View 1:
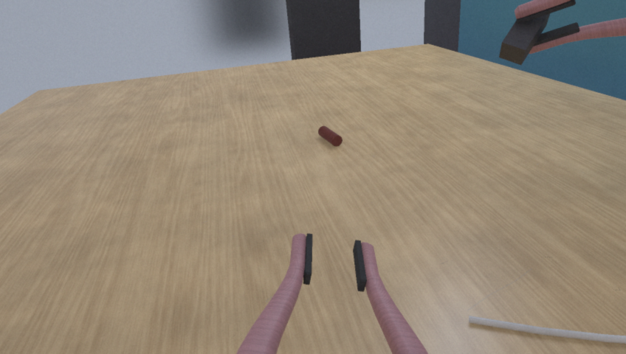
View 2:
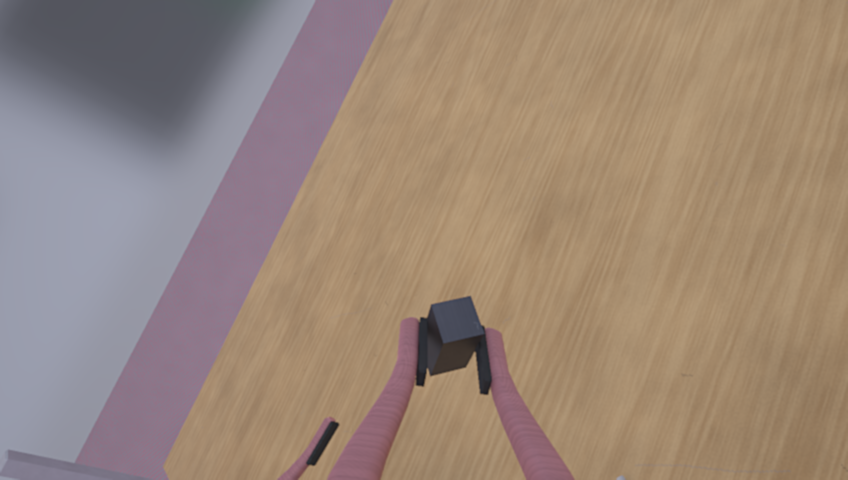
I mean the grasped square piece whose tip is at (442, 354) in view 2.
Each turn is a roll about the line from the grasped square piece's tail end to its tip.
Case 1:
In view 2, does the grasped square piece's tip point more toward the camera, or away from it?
Away
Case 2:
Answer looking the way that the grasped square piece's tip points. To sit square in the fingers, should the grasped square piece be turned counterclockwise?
No
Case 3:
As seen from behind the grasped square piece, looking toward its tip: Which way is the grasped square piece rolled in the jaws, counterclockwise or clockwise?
Counterclockwise
